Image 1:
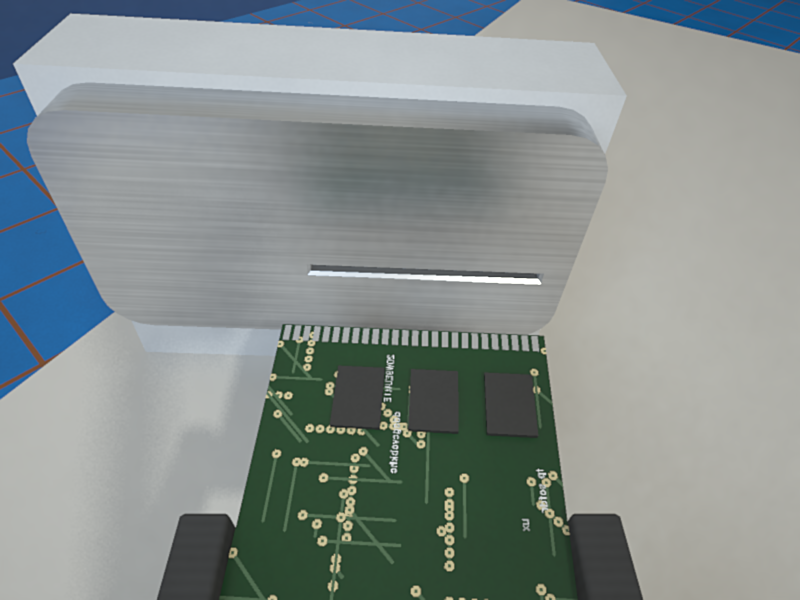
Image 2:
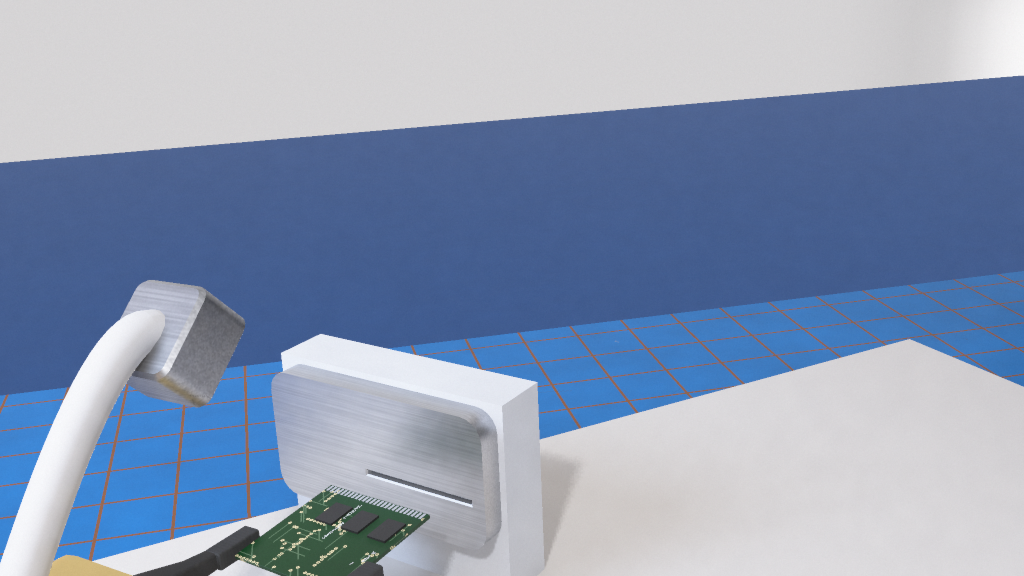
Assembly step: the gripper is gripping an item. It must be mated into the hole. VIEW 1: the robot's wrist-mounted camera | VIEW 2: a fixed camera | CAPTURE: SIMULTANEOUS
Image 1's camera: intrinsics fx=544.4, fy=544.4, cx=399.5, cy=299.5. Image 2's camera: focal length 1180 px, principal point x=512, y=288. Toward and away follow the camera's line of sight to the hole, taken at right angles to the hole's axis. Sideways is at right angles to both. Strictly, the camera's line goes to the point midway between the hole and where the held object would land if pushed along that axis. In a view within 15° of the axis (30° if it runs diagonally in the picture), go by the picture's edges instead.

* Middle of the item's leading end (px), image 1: x=412, y=331
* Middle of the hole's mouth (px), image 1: x=425, y=274
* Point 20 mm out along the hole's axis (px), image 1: x=428, y=340
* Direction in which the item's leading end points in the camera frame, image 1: [0.06, -0.79, 0.61]
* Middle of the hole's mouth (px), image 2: x=417, y=487
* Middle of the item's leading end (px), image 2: x=379, y=500
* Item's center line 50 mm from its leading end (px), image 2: x=289, y=570
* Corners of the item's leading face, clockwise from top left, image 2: x=332, y=485, x=428, y=513, x=429, y=517, x=333, y=488
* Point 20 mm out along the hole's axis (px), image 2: x=386, y=509
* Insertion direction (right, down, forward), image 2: [0.55, -0.30, 0.78]
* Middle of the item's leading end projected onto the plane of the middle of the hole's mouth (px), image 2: x=409, y=479
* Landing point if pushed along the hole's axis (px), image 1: x=410, y=265
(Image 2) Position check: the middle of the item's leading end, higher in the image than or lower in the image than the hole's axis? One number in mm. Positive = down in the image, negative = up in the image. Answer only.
-4.3
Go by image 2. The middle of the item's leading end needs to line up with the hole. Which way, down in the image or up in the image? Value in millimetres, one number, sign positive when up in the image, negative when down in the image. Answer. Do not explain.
-4.3
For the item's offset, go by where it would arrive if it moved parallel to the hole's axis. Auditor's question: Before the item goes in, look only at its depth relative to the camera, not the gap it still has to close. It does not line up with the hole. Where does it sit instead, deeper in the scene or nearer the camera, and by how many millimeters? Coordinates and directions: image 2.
Deeper in the scene, 1.2 mm
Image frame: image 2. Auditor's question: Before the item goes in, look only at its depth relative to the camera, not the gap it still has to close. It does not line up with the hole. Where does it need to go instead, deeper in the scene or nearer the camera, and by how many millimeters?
Nearer the camera, 1.2 mm
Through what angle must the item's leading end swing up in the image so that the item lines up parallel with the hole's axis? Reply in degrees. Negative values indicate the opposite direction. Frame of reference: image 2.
-3
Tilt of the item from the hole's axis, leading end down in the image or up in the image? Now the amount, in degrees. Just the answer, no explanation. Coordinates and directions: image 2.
Up, 3 deg
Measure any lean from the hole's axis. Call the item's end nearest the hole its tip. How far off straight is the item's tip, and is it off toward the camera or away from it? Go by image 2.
6°, toward the camera
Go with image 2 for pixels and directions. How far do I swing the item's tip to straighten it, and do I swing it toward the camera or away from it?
6°, away from the camera
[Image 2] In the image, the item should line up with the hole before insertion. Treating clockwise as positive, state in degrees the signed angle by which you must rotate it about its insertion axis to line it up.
+3°
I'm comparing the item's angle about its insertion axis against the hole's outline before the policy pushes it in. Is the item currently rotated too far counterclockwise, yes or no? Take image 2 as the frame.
Yes.
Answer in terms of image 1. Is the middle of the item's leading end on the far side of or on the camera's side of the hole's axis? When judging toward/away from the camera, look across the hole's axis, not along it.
Camera's side
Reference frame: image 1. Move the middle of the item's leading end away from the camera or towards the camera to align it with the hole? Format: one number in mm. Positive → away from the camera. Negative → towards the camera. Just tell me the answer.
2.9
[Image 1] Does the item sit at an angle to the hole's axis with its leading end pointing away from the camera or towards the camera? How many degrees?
Towards, 6 deg
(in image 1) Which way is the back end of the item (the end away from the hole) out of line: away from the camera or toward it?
Away from the camera
